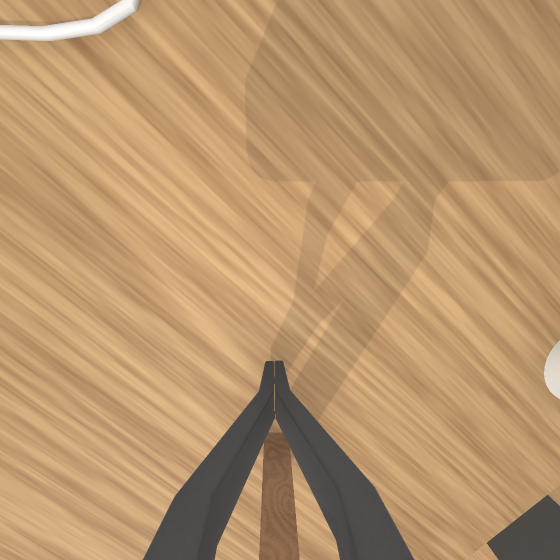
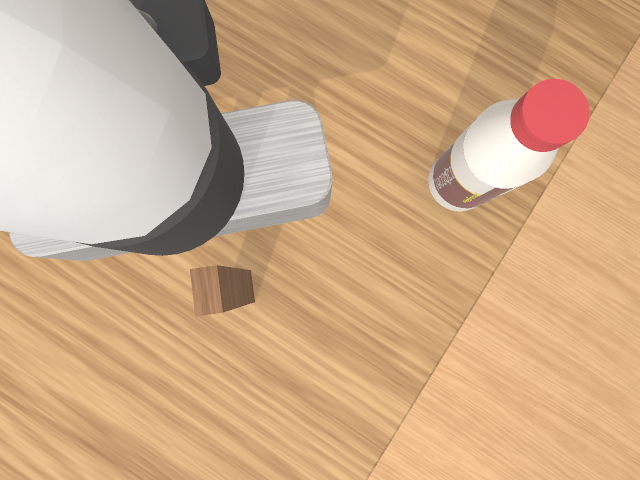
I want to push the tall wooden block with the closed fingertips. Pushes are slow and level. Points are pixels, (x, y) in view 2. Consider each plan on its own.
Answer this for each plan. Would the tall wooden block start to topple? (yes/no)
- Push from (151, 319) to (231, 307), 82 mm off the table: yes
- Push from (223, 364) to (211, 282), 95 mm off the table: yes
